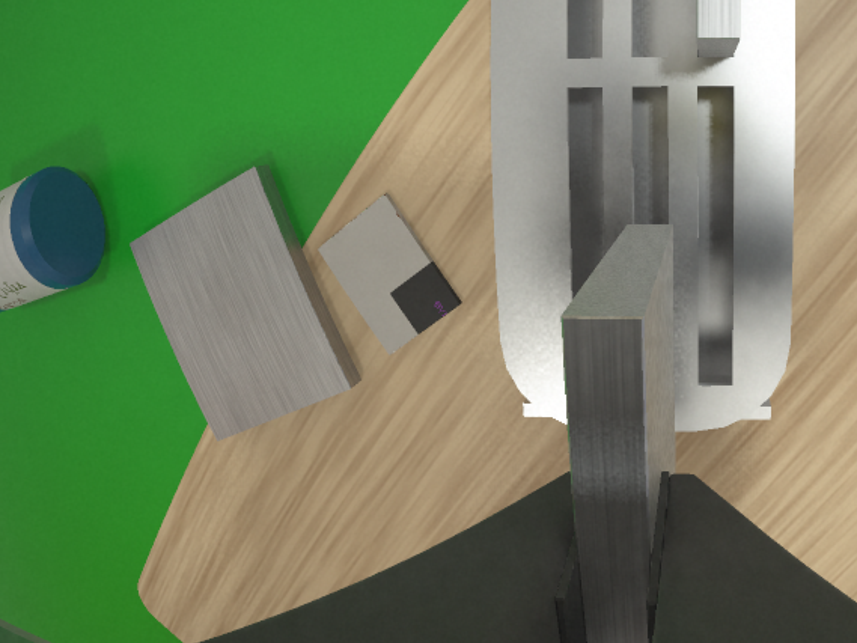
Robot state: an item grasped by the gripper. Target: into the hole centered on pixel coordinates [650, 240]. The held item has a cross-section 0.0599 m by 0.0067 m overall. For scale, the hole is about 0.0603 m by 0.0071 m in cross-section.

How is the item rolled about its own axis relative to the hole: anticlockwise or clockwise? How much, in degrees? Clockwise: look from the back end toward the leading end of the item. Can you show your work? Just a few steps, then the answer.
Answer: Across its leading end, its midline runs from (632, 414) to (674, 414)
Matched to the hole, that would run from (632, 414) to (674, 414)
So it's rolled about 0°
Answer: 0 deg
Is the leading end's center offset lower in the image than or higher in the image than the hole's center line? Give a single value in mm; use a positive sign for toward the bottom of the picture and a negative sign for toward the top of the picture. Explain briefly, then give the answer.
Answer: Leading end at (653, 414), hole at (650, 240)
Gap along the axis ≈ 36.0 mm
Pushed straight in, it lands at (665, 345)
Its miss has a component of 105.2 px toward the bottom of the picture
Scale that way ≈ 4.88 px/mm
Offset = 105.2 / 4.88 = 21.6 mm
Answer: +21.6
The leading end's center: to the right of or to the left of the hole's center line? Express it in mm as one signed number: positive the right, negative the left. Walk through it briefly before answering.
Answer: Leading end at (653, 414), hole at (650, 240)
Gap along the axis ≈ 36.0 mm
Pushed straight in, it lands at (665, 345)
Its miss has a component of 13.2 px to the right
Scale that way ≈ 5.01 px/mm
Offset = 13.2 / 5.01 = 2.6 mm
Answer: +2.6
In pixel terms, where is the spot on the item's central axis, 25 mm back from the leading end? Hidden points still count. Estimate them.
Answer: (640, 490)
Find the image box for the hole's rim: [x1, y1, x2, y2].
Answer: [631, 86, 670, 385]
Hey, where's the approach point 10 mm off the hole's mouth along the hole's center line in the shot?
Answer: (647, 249)
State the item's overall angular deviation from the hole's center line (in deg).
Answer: 0
